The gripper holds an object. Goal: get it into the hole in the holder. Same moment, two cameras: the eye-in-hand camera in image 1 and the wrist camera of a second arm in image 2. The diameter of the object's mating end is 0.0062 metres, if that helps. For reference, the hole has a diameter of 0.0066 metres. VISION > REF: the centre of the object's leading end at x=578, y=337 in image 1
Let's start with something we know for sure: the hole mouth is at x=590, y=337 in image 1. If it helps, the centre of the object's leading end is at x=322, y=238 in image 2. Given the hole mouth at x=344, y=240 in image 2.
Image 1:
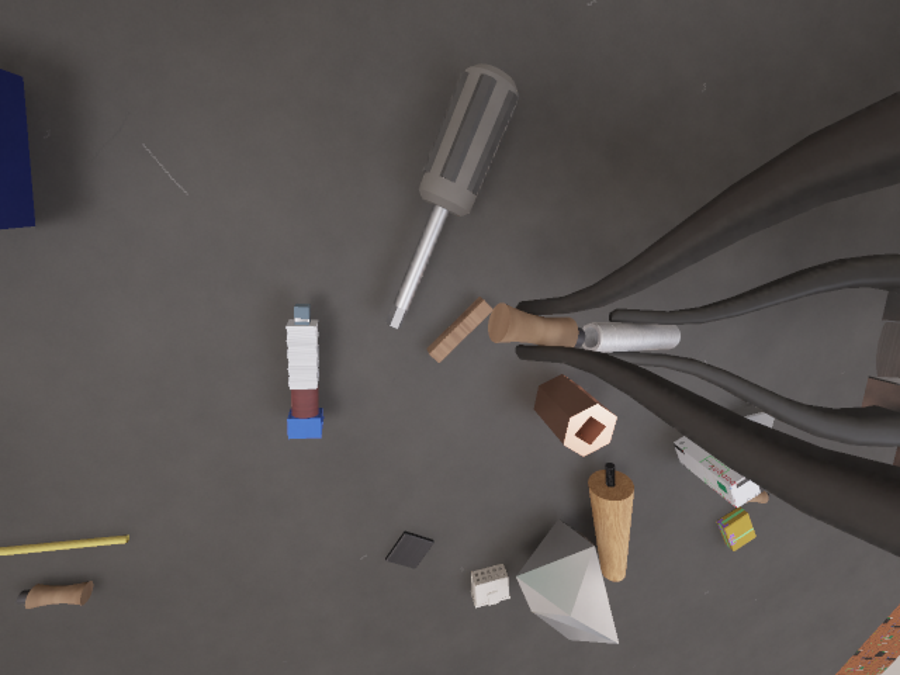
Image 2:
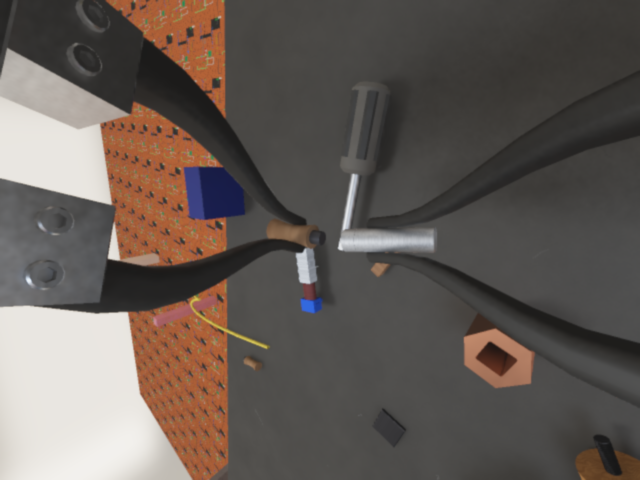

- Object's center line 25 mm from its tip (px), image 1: x=506, y=324
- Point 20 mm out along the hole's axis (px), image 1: x=538, y=338
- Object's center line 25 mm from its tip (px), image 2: x=278, y=230
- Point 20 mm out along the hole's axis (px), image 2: x=305, y=240
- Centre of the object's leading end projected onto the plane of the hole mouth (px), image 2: x=341, y=238
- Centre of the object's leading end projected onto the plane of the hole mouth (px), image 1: x=600, y=337

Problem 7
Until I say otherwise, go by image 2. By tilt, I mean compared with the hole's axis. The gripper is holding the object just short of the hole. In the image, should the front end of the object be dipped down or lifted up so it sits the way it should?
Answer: up

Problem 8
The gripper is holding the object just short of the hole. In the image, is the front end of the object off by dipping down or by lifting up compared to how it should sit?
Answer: down

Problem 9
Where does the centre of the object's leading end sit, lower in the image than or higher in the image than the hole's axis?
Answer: Higher

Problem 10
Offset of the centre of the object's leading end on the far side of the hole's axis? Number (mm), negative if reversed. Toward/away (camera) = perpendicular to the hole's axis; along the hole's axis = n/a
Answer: -3.9

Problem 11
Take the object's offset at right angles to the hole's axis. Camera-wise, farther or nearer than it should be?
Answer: Nearer

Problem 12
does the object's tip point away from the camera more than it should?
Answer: no
